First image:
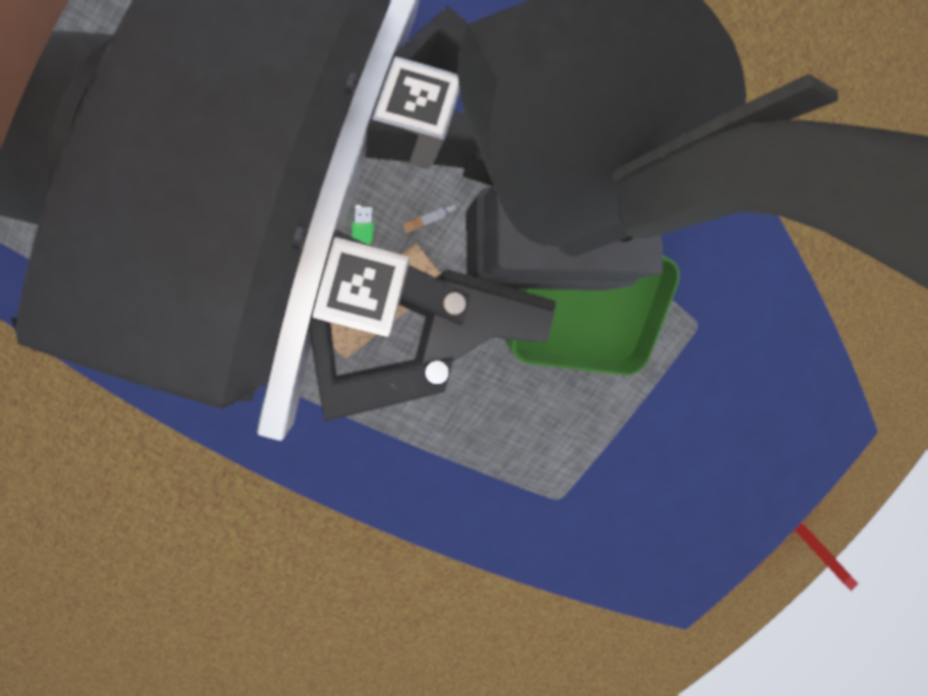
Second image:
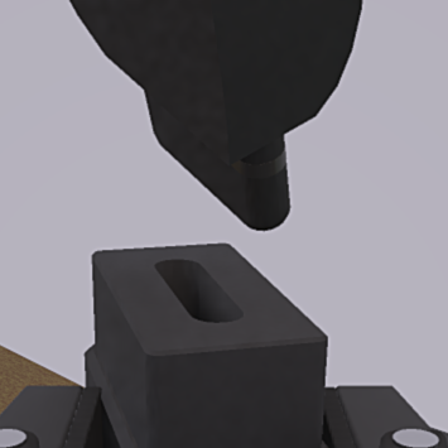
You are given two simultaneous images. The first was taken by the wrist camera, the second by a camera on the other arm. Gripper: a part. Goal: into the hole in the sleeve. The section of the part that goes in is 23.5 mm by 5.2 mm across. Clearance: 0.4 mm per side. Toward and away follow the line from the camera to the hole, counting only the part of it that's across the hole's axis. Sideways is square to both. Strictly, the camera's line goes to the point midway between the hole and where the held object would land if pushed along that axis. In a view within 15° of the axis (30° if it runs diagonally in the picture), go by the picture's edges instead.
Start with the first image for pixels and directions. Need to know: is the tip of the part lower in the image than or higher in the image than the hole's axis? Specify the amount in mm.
Lower, 3.1 mm
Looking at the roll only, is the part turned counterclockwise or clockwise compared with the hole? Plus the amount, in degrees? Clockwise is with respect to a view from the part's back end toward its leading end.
Counterclockwise, 17 degrees
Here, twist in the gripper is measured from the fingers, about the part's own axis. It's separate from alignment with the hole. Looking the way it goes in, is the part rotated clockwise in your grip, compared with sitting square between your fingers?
No
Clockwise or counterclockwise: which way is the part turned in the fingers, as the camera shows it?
counterclockwise
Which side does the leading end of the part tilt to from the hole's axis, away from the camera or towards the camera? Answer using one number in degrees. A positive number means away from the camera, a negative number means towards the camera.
19
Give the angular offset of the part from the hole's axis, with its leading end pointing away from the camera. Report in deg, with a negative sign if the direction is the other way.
19
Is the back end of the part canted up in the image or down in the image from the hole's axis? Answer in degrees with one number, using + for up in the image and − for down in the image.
26
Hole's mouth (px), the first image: (585, 225)
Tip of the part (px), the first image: (617, 228)
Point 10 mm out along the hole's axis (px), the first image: (605, 215)
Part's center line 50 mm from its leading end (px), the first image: (589, 19)
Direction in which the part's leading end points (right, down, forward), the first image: [0.31, 0.24, 0.92]
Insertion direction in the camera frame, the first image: [-0.16, -0.03, 0.99]
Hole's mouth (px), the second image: (195, 288)
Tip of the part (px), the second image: (219, 173)
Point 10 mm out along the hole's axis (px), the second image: (196, 203)
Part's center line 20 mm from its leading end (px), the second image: (193, 17)
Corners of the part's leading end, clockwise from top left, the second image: (150, 136), (185, 117), (295, 214), (258, 237)
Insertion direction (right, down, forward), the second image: [-0.01, 0.92, 0.40]
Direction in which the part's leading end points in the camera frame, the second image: [0.13, 0.58, 0.80]
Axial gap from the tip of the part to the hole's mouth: 13.0 mm
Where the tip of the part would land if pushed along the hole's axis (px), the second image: (217, 283)
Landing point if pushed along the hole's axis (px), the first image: (590, 239)
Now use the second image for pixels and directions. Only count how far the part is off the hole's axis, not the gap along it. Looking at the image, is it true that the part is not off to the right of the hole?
No
